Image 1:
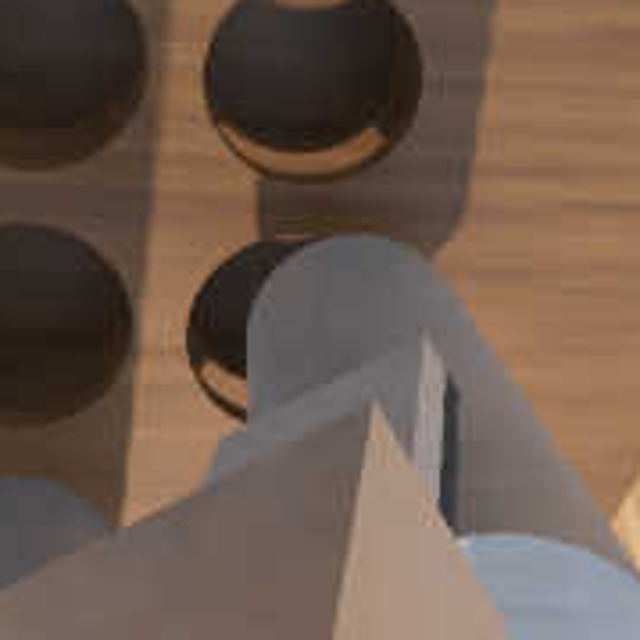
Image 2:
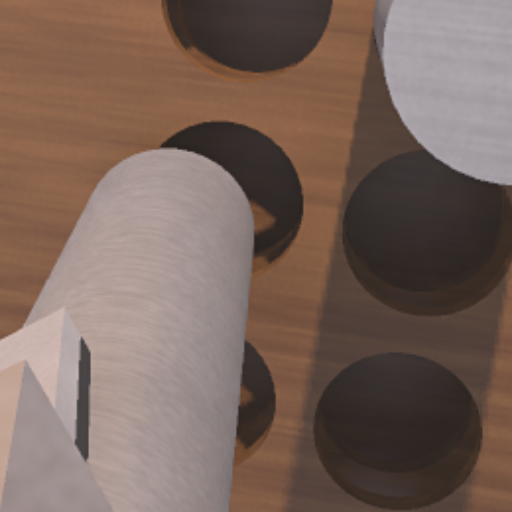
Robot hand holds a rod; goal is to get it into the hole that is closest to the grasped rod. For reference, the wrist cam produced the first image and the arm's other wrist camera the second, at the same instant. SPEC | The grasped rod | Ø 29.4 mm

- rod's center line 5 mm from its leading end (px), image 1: (358, 349)

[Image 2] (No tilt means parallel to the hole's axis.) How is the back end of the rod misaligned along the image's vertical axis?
Tilted down
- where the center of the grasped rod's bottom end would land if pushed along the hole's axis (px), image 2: (178, 218)
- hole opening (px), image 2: (219, 203)
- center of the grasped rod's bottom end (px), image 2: (169, 230)

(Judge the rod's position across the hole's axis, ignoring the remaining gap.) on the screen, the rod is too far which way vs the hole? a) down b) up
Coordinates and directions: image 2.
a

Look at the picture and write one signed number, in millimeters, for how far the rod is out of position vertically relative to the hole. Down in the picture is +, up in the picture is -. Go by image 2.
+2.9 mm
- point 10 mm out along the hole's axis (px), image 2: (213, 213)

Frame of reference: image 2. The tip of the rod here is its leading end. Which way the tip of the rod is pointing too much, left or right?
It points too much to the left.

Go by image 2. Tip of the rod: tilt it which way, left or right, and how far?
3° to the right
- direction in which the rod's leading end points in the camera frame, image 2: [0.13, -0.30, 0.95]
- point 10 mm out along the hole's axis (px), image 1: (300, 360)
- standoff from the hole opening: 11.6 mm
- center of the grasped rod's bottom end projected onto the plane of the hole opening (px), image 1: (345, 311)
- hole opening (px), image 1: (293, 334)
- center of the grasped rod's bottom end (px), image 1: (355, 340)

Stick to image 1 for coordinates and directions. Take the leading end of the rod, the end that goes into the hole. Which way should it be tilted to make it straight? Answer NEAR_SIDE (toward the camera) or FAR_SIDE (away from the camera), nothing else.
NEAR_SIDE

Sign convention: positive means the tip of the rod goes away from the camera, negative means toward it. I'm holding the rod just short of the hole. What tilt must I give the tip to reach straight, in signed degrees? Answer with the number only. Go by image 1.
-8
